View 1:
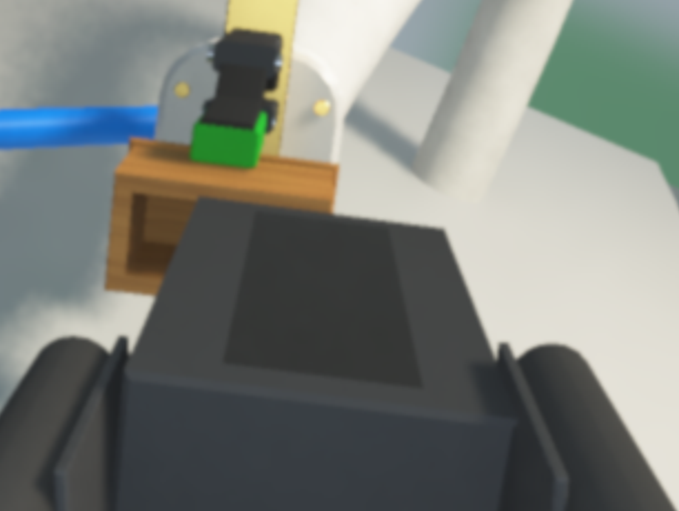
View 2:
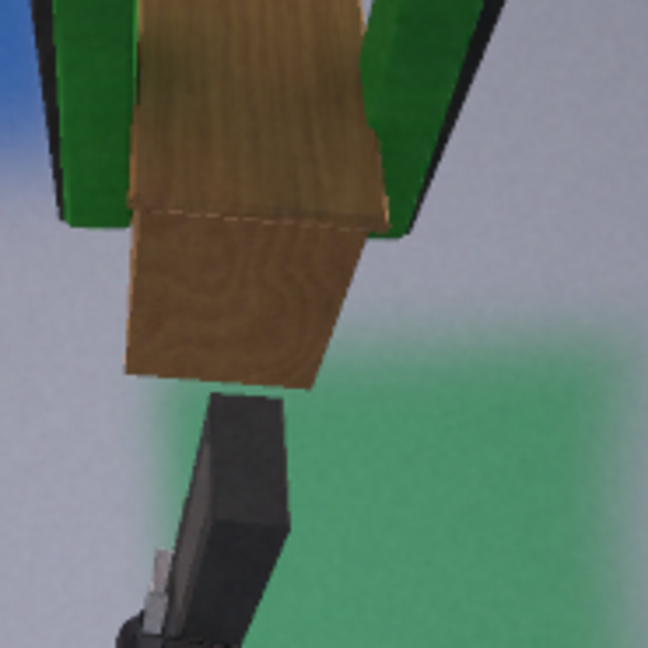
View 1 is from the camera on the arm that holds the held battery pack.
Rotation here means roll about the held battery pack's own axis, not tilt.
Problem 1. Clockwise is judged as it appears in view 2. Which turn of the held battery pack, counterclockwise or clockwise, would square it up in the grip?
clockwise
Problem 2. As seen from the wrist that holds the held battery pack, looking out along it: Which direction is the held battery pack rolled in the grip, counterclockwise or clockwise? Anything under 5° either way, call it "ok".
clockwise
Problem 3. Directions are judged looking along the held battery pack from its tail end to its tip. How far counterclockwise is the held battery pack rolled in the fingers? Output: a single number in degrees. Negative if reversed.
-6.8
